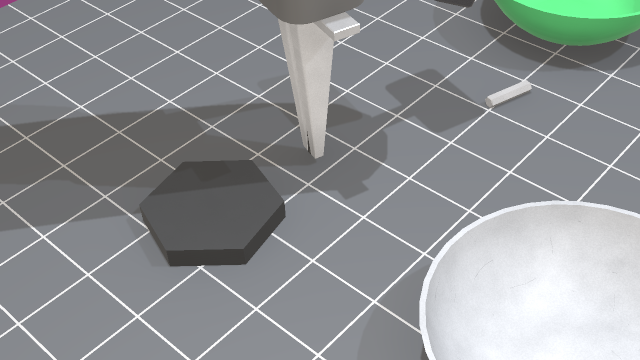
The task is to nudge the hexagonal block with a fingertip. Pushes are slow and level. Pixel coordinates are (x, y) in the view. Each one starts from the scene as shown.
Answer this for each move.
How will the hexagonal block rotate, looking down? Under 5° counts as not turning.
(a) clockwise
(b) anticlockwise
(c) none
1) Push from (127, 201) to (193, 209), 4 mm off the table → c
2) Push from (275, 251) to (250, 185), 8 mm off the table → b
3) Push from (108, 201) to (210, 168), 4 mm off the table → a
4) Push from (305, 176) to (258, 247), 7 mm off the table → a
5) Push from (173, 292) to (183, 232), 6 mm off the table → a
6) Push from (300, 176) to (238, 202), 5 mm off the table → c
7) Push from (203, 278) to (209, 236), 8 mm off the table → c
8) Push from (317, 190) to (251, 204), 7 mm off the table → c
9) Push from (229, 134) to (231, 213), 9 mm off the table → a
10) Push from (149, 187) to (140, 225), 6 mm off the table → b
